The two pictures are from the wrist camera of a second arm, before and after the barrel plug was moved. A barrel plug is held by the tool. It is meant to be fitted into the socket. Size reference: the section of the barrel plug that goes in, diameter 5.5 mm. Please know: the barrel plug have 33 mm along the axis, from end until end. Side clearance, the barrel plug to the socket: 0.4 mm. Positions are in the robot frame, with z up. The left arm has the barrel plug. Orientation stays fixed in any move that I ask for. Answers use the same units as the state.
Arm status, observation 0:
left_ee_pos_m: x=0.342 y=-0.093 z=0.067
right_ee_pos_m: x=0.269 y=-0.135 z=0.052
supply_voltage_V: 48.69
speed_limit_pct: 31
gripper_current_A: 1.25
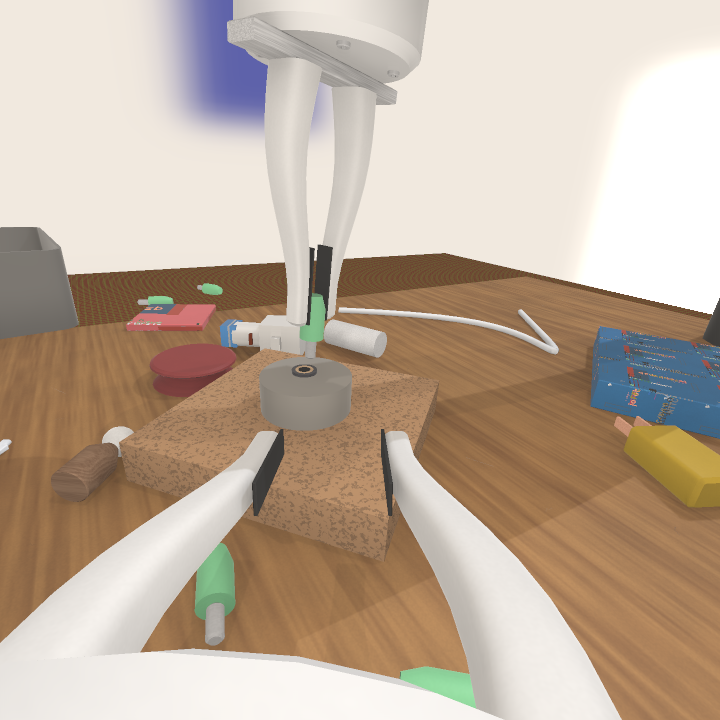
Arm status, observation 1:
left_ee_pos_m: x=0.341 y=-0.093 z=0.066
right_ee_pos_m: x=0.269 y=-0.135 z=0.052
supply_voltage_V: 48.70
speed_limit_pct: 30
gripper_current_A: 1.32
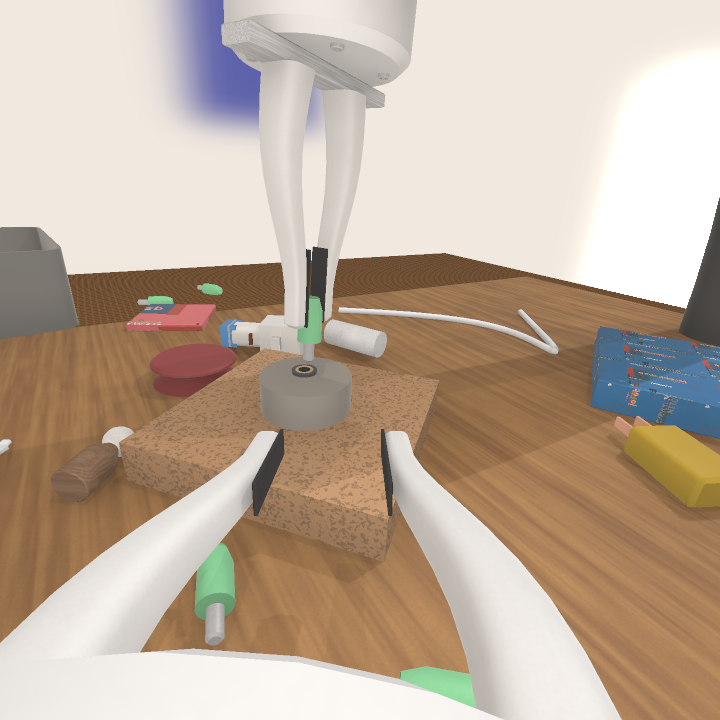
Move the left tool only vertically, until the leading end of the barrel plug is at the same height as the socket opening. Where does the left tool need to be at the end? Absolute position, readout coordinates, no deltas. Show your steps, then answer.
Now at x=0.341 y=-0.093 z=0.066
Move by x=0.000 y=0.000 z=-0.005
x: 0.341 + 0.000 = 0.341
y: -0.093 + 0.000 = -0.093
z: 0.066 - 0.005 = 0.061
So: x=0.341 y=-0.093 z=0.061
